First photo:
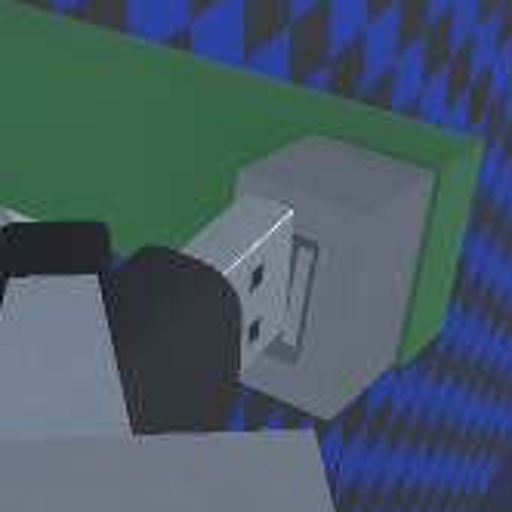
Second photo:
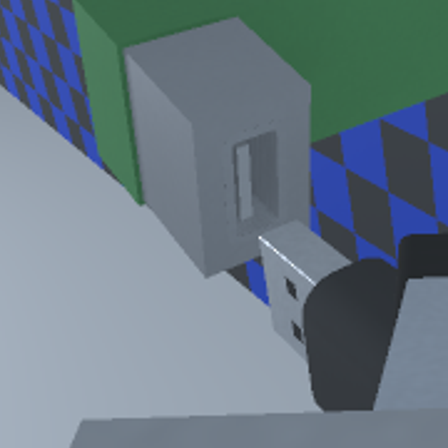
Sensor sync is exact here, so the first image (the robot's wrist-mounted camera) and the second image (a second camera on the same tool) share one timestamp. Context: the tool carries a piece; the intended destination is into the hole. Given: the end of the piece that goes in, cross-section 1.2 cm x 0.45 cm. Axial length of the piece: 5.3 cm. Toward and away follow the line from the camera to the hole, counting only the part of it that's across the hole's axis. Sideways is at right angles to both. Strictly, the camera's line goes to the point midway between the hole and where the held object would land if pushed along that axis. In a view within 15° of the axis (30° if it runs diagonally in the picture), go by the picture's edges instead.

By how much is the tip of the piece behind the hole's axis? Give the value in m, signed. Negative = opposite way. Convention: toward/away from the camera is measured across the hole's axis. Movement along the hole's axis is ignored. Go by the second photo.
0.005
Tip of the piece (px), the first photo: (266, 260)
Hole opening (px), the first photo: (284, 296)
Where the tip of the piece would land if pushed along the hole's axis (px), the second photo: (249, 234)
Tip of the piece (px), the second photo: (284, 275)
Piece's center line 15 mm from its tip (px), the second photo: (367, 348)
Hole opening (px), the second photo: (256, 184)
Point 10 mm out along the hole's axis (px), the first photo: (227, 336)
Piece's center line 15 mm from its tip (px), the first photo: (165, 356)
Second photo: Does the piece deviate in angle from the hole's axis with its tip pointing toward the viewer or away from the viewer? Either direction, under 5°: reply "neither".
Away
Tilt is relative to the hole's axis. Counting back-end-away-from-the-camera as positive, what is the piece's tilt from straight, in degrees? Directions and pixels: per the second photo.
-10 degrees
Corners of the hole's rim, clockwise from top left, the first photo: (270, 224), (320, 242), (297, 367), (249, 347)
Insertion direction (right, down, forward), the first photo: [0.59, -0.25, 0.77]
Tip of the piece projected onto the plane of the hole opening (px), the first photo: (306, 235)
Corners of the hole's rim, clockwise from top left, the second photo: (231, 144), (276, 128), (279, 221), (237, 238)
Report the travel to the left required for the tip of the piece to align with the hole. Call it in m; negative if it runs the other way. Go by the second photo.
-0.004
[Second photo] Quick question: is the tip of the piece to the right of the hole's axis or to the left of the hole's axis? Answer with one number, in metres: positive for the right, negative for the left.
-0.004
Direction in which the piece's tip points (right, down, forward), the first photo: [0.60, -0.43, 0.68]
